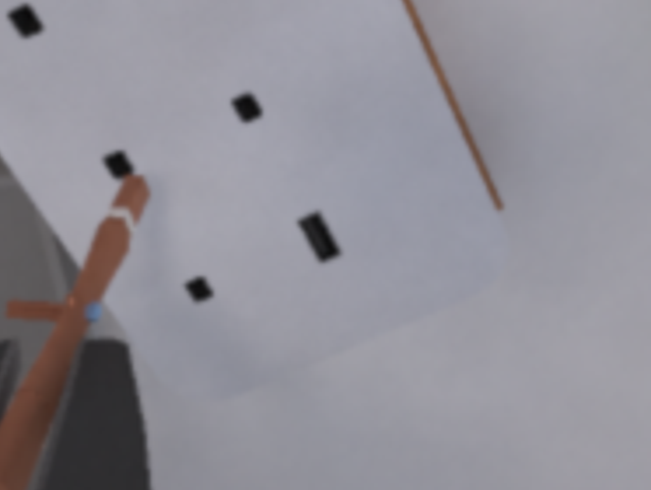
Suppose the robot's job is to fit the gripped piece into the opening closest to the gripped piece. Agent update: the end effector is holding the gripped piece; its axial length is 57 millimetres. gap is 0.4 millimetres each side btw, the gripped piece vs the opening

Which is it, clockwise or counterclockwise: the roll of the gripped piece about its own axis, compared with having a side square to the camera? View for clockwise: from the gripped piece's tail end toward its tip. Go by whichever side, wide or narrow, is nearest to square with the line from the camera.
Counterclockwise

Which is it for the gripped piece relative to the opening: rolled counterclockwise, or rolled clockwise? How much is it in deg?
Unclear from this view: probably between 40° clockwise and 6° clockwise. I'd look again from closer, or from another side.

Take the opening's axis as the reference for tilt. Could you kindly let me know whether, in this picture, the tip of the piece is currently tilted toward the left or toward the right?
The tip is tilted toward the right.

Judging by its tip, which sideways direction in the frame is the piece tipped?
Right

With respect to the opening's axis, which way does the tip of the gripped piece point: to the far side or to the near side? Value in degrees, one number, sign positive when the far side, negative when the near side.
-12

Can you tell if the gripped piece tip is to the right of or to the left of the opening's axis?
Right

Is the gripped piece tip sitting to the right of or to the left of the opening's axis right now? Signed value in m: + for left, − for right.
-0.0038

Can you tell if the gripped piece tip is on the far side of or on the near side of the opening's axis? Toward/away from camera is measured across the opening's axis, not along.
Near side

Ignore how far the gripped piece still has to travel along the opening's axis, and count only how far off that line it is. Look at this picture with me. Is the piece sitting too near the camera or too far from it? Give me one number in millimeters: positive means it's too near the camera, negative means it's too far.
+1.9 mm

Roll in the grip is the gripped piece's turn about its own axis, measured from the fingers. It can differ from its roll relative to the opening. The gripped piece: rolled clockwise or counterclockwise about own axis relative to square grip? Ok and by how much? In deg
Hard to tell from this view: somewhere between 9° clockwise and 25° counterclockwise. A closer look or another angle would help.

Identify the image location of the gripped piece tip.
x=138, y=184

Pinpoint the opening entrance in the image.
x=118, y=165

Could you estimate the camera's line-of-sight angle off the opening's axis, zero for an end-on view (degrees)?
36

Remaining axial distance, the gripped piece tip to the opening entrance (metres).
0.0084 m

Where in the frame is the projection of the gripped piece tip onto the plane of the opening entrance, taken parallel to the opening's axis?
x=139, y=157

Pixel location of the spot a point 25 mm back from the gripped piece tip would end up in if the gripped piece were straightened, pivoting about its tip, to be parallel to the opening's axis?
x=132, y=282
